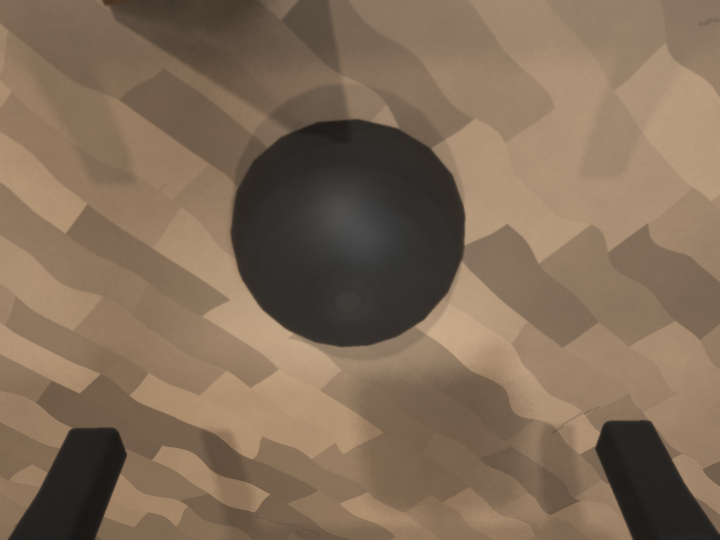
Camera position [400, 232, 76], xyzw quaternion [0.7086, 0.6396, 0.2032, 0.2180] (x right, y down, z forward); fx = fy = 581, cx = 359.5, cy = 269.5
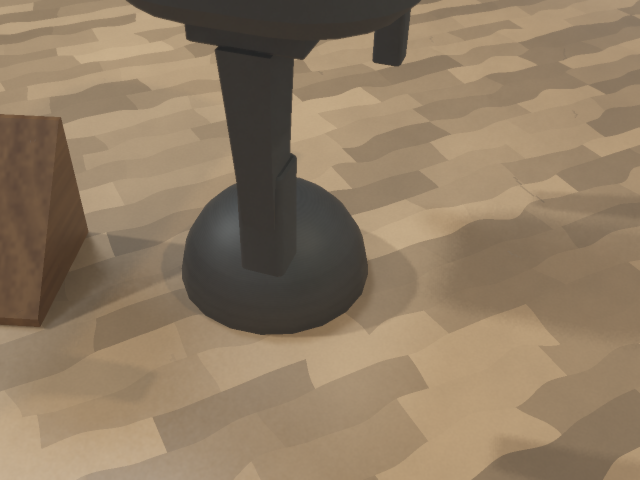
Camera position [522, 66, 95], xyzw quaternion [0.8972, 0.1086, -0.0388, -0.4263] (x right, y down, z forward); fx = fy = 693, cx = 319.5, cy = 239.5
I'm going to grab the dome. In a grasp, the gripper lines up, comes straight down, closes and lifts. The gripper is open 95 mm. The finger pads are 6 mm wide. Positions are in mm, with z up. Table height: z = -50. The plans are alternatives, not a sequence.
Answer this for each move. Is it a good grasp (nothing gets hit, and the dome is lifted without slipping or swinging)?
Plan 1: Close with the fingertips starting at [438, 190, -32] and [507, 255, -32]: No.
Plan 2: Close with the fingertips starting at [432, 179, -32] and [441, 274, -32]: No.
